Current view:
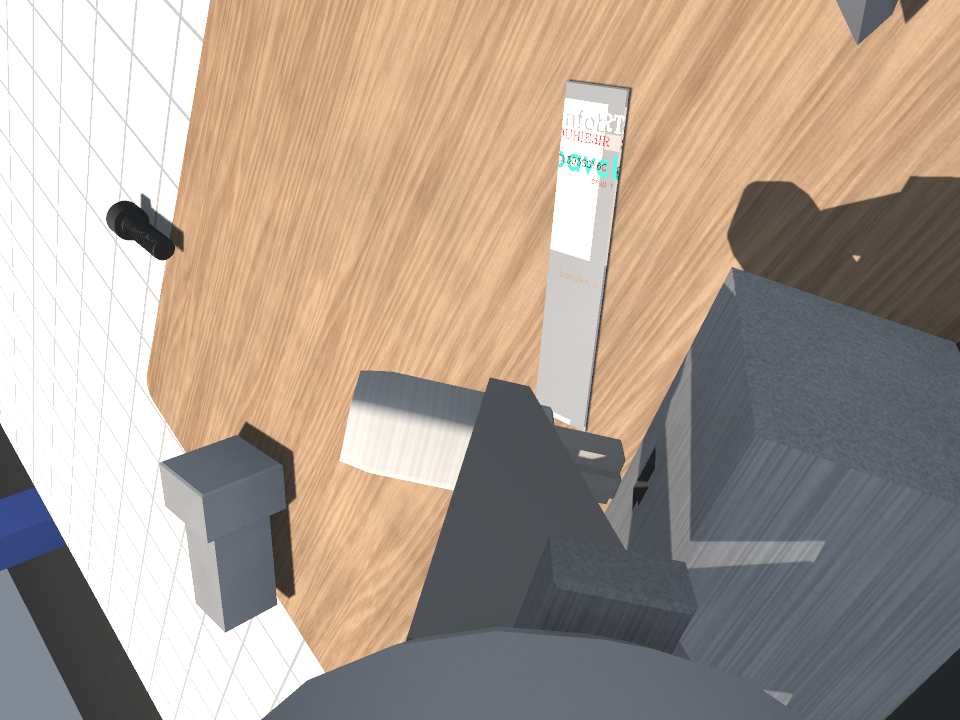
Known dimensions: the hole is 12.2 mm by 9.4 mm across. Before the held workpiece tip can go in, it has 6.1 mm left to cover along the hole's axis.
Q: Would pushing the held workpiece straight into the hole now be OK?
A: Not yet. Swing the held workpiece's back end 6.6° toward the top of the picture and 6.6° further from the camera, pivoting on its leading end. Twist it 5.3° clockwise, as seen from its back end. Move the held workpiece 0.8 mm toward the top of the picture. Then slide it straight in.
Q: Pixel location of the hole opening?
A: (643, 478)
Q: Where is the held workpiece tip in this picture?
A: (614, 472)
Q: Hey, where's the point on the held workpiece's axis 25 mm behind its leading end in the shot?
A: (494, 446)
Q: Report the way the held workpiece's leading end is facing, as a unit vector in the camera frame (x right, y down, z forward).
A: [0.97, 0.22, 0.10]
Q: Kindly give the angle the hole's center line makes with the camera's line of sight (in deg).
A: 77.3
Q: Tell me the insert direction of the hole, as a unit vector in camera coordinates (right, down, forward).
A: [0.95, 0.32, -0.02]
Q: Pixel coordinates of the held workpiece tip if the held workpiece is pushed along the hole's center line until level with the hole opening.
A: (643, 482)
